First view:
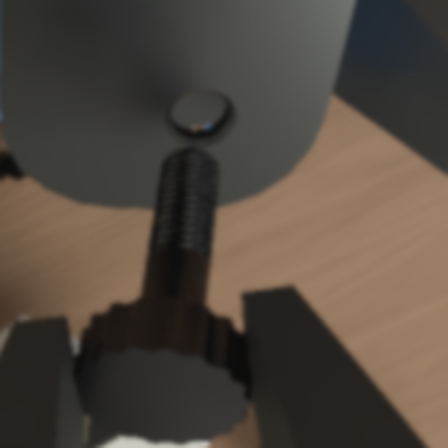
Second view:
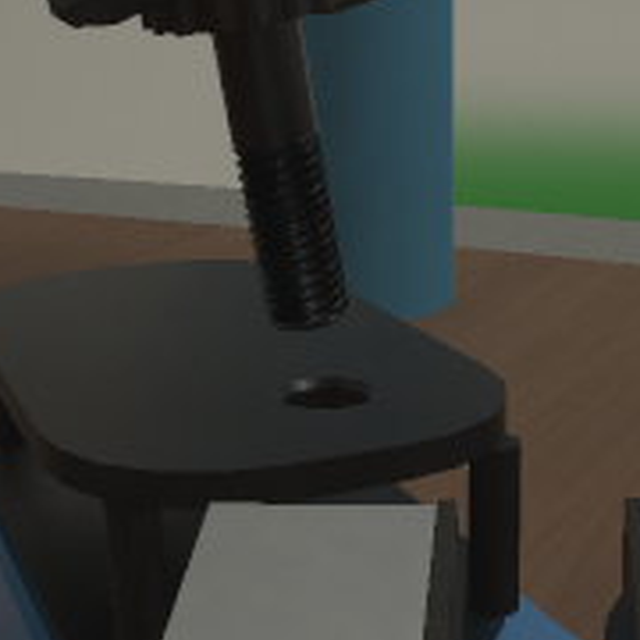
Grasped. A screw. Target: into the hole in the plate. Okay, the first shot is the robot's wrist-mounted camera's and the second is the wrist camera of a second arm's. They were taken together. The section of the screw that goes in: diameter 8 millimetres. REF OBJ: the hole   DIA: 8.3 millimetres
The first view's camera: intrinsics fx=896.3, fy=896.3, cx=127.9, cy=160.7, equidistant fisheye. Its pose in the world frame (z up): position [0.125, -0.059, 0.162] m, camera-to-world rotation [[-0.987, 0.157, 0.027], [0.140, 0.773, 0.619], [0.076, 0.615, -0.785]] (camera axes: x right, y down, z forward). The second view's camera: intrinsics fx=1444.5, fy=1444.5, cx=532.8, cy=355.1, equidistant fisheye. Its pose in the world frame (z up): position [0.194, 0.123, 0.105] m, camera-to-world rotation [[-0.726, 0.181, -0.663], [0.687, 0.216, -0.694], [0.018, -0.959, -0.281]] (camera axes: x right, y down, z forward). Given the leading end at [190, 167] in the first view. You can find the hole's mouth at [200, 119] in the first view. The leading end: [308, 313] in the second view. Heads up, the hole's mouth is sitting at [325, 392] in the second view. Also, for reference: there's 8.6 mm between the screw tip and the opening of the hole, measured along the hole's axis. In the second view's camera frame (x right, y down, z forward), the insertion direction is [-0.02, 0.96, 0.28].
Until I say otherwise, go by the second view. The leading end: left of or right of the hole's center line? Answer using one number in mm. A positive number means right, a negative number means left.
-1.5
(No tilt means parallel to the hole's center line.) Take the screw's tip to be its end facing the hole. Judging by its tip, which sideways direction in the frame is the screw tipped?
Right
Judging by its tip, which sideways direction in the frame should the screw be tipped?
Left
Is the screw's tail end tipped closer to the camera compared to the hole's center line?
yes
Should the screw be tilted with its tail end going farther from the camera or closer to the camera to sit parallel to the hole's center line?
farther
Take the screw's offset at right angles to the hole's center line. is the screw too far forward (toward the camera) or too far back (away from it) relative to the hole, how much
too far forward, 2.6 mm
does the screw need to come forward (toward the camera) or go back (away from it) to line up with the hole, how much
back, 2.6 mm
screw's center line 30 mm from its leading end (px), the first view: [166, 354]
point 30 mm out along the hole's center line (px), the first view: [237, 272]
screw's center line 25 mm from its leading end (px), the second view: [260, 55]
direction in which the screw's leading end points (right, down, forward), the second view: [0.11, 0.88, 0.46]
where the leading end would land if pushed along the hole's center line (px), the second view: [310, 401]
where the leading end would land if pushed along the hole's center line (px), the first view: [182, 129]
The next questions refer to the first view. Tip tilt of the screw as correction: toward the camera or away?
As correction, the tip should be tilted 2° away from the camera.
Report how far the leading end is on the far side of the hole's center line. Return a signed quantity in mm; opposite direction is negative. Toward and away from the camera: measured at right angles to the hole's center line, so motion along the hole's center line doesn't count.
1.1
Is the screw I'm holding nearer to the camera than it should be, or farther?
It's farther than it should be.
